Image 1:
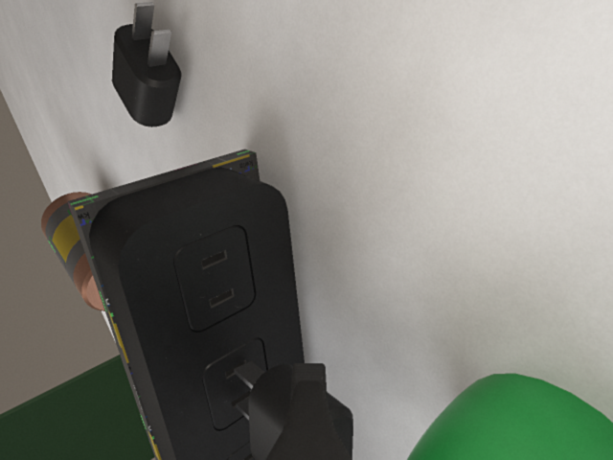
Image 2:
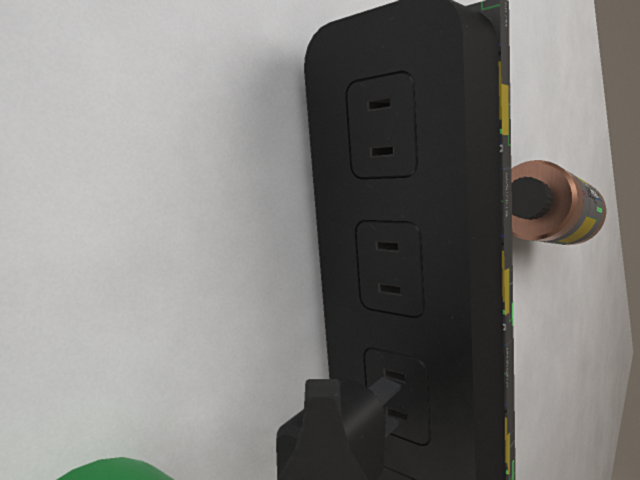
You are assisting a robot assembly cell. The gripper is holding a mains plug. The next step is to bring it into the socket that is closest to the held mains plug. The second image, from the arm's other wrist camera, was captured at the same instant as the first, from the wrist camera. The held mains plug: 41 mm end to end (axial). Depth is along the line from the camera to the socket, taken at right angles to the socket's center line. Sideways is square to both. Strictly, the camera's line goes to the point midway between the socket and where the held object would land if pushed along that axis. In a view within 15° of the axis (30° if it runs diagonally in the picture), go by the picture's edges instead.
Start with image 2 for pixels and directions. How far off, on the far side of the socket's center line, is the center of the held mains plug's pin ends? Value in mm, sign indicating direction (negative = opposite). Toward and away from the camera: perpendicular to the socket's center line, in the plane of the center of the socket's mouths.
+1
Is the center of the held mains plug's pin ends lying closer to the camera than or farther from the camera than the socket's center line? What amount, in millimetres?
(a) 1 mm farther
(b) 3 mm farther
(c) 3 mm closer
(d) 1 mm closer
a
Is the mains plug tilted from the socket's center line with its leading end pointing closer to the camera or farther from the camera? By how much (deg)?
2° closer
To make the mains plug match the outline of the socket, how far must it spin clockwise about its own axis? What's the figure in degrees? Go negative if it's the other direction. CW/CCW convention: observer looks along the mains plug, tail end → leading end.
-9
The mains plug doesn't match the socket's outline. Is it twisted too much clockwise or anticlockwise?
clockwise
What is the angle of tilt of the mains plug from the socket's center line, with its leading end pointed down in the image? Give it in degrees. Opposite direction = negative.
-3
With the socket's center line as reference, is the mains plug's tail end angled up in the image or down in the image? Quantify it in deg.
3° down
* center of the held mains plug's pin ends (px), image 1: [243, 383]
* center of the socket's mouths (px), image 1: [239, 384]
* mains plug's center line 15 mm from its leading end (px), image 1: [270, 409]
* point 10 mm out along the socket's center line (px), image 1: [257, 402]
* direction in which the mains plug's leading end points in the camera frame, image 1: [-0.64, -0.24, 0.73]
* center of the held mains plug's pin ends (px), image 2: [391, 400]
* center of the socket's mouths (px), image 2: [395, 395]
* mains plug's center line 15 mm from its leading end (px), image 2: [362, 426]
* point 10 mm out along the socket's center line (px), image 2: [377, 410]
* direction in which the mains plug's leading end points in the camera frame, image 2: [0.64, -0.24, 0.73]
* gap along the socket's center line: 2 mm
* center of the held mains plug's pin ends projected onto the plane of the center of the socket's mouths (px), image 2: [393, 398]
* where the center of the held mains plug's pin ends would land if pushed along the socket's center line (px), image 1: [240, 381]
